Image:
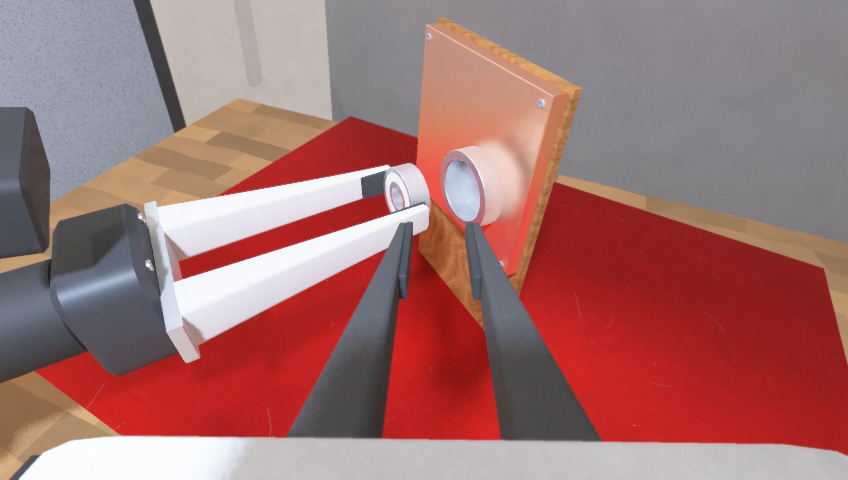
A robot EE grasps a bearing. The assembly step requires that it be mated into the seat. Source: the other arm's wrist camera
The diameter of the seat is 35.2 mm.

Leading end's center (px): (414, 193)
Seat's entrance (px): (461, 190)
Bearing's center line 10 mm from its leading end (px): (399, 197)
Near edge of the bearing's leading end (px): (428, 189)
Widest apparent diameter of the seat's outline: 61 px
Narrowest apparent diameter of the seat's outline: 32 px
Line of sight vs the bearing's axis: 64°
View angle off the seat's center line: 59°
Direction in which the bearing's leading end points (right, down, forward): [0.86, -0.28, 0.42]
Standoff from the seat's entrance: 26.1 mm
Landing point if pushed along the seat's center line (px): (453, 183)
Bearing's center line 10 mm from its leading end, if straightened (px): (398, 197)
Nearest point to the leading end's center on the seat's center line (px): (421, 201)

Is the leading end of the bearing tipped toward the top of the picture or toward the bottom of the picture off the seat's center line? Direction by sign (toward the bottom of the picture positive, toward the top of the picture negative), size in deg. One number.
0

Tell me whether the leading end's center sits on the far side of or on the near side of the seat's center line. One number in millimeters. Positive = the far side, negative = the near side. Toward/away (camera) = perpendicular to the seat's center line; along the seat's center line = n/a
6.1
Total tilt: 1°
